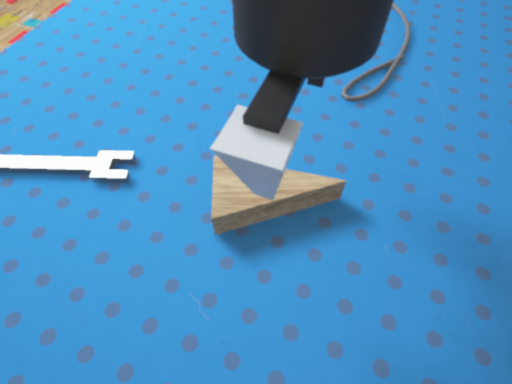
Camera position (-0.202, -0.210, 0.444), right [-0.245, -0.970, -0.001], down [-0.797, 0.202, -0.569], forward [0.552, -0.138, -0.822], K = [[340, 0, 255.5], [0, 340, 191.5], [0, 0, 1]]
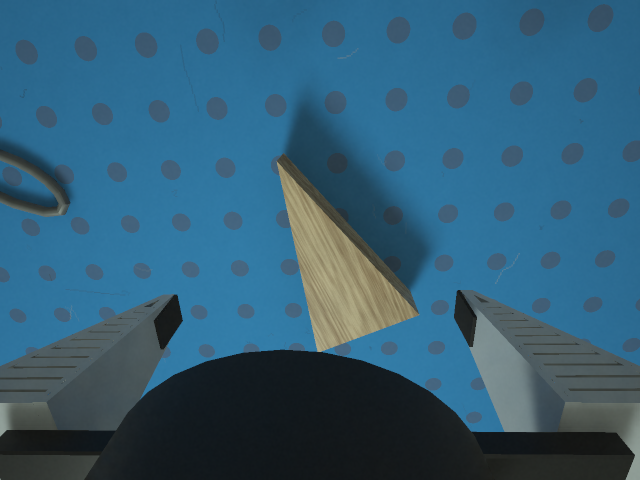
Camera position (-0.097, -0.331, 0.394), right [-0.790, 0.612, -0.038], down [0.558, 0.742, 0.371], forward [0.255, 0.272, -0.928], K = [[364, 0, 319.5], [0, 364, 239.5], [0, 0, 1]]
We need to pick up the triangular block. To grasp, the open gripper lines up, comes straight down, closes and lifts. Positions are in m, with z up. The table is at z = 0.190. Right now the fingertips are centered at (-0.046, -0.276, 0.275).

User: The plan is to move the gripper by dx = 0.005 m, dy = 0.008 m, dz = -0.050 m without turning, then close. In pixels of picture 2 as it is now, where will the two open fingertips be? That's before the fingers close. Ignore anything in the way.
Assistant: (221, 270) and (423, 266)

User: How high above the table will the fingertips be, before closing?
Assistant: 0.034 m

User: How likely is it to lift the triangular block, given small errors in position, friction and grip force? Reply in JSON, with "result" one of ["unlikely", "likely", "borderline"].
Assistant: {"result": "unlikely"}
